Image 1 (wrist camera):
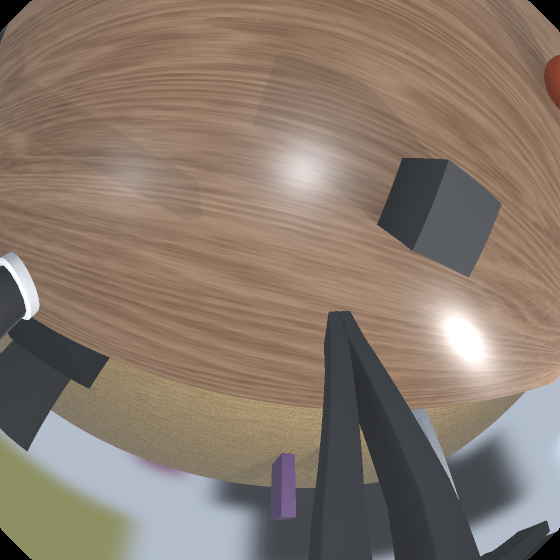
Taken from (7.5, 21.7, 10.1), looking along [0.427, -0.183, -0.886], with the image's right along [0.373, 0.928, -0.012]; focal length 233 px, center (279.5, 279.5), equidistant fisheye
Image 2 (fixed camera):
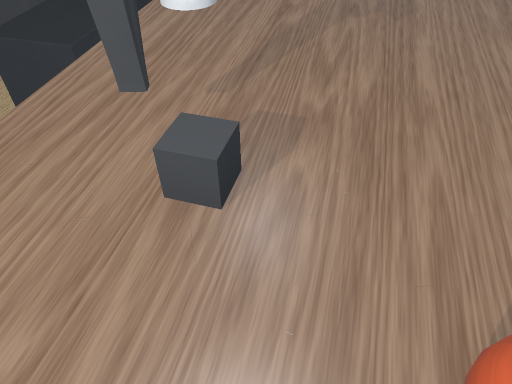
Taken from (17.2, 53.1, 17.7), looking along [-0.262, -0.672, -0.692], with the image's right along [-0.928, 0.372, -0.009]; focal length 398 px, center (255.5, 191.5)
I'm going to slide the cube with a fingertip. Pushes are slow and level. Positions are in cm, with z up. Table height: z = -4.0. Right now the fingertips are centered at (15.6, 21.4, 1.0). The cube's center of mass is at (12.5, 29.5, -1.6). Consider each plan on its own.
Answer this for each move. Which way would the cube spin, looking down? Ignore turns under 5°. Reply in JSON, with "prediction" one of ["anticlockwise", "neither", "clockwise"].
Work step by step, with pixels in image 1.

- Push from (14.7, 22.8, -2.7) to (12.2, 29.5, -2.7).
Center of mass: (438, 213)
Path: (342, 273) to (428, 205)
Looking along the push, its line passes 0.2 cm left of the center of mass.
The fingertip meets that side 31° from head-on, so it slides along it, and the force ends up left of the center of mass.
That turns it clockwise.
Answer: {"prediction": "clockwise"}

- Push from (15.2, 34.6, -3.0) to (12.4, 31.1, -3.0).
Center of mass: (438, 213)
Path: (481, 227) to (444, 201)
Looking along the push, its line passes 1.1 cm right of the center of mass.
Pushing on the right turns it counterclockwise.
Answer: {"prediction": "anticlockwise"}

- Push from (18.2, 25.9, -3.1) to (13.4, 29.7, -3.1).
Center of mass: (438, 213)
Path: (391, 298) to (430, 220)
Looking along the push, its line passes 0.8 cm right of the center of mass.
Pushing on the right turns it counterclockwise.
Answer: {"prediction": "anticlockwise"}
